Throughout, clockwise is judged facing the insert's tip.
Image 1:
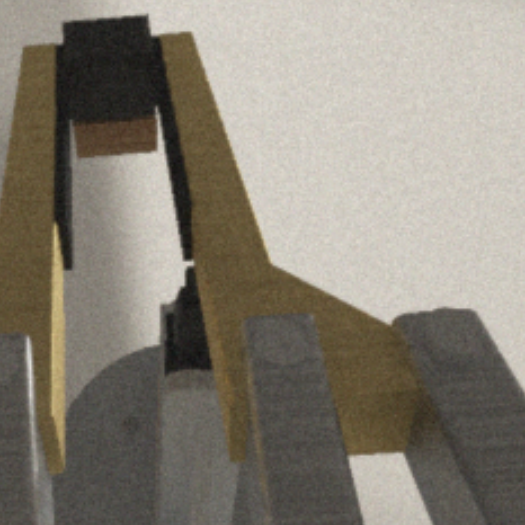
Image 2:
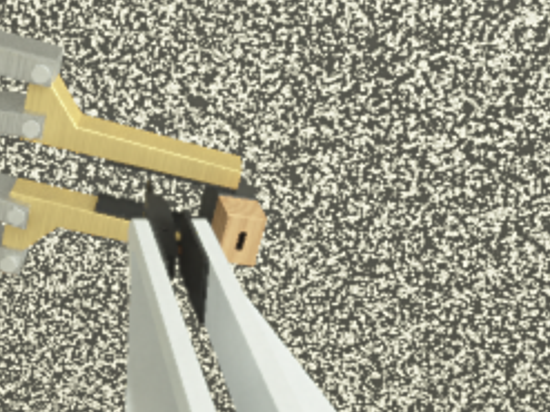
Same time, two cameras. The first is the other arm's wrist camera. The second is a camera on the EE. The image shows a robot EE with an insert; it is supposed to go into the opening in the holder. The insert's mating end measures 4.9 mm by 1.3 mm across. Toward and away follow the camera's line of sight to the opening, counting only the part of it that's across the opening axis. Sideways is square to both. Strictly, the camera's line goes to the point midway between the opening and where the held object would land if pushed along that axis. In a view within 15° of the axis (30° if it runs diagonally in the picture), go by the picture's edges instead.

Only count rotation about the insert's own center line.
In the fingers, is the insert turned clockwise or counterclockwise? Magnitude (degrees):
5° counterclockwise
